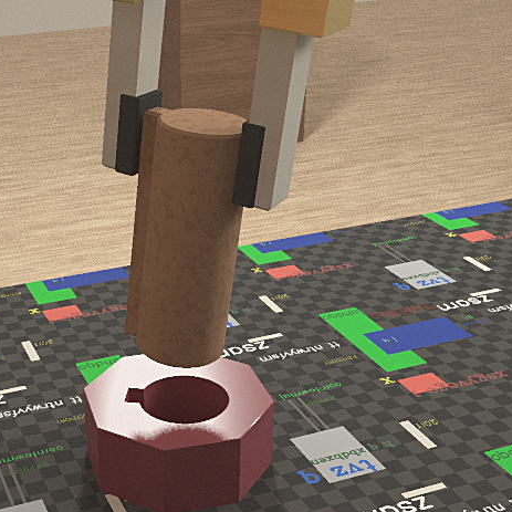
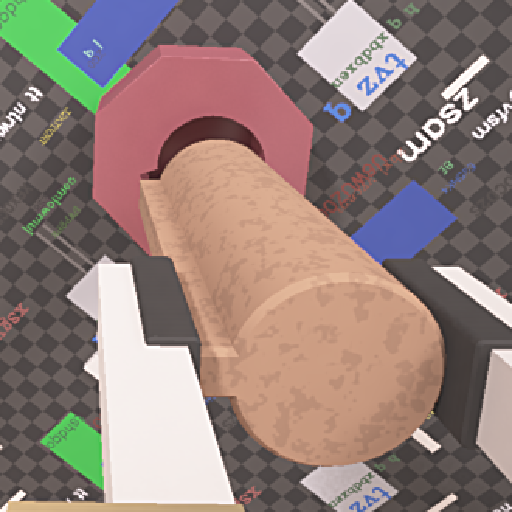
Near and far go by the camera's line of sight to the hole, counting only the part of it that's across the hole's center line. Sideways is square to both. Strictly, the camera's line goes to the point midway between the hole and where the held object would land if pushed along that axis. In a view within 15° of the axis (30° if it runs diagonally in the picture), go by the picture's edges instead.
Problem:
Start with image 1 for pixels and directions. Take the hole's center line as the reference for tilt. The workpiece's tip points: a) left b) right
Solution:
a

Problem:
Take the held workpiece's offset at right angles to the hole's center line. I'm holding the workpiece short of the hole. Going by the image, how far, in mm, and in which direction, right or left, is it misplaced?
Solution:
2 mm, left

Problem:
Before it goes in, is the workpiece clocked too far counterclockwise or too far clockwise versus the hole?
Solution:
clockwise

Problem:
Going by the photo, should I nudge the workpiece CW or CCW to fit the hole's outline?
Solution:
Nudge it 21° CCW.
